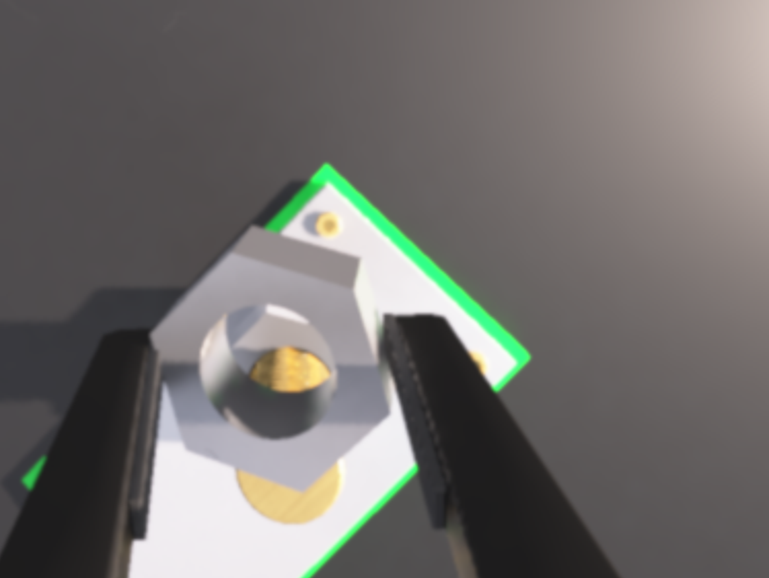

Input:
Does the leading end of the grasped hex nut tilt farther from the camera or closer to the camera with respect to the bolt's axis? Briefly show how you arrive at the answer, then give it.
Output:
Leading end at (284, 331)
10 mm back along its center line: (272, 360)
If it were straight, that would be at (283, 354)
The difference has a component of 7.5 px farther from the camera
At about 8.23 px/mm, that's 7.5 / 8.23 = 0.9 mm
Its back end leans asin(0.9 / 10) = 5° that way, so its leading end points closer to the camera
Answer: Closer

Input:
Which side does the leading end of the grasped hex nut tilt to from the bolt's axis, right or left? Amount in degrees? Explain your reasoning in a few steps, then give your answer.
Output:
Leading end at (284, 331)
10 mm back along its center line: (272, 360)
If it were straight, that would be at (283, 354)
The difference has a component of 11.0 px left
At about 8.24 px/mm, that's 11.0 / 8.24 = 1.3 mm
Its back end leans asin(1.3 / 10) = 7° that way, so its leading end points right
Answer: Right, 7 deg

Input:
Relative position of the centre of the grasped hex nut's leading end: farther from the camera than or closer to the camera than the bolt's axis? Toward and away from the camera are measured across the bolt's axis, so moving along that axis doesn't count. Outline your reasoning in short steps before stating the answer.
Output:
Leading end at (284, 331), bolt at (289, 471)
Gap along the axis ≈ 7.3 mm
Pushed straight on, it lands at (285, 316)
Its miss has a component of 153.9 px closer to the camera
Scale that way ≈ 7.09 px/mm
Offset = 153.9 / 7.09 = 21.7 mm
Answer: Closer
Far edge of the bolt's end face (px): (287, 522)
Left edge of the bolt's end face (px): (238, 467)
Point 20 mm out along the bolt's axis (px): (287, 546)
